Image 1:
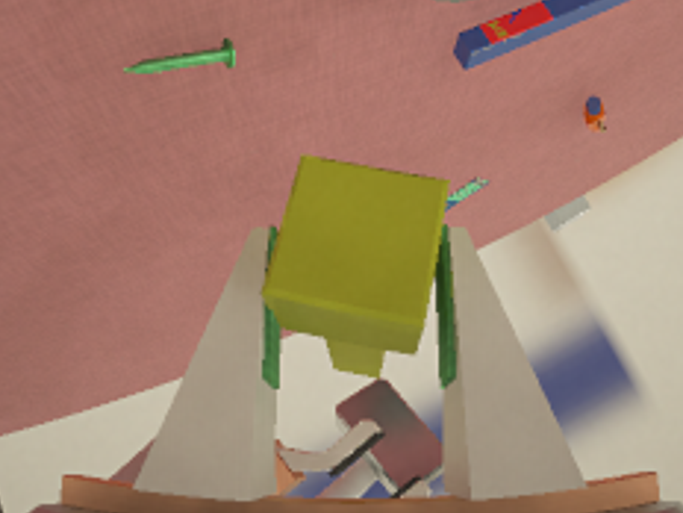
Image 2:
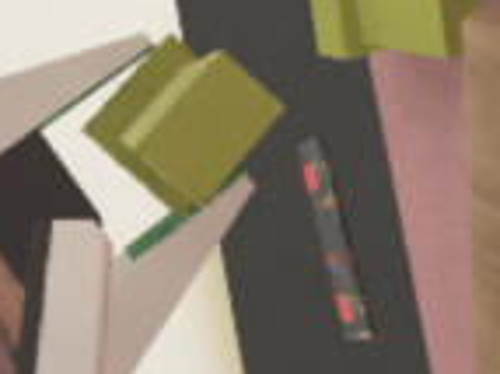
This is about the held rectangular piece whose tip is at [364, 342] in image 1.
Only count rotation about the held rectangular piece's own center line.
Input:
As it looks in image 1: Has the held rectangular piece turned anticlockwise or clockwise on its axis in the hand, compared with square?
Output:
clockwise
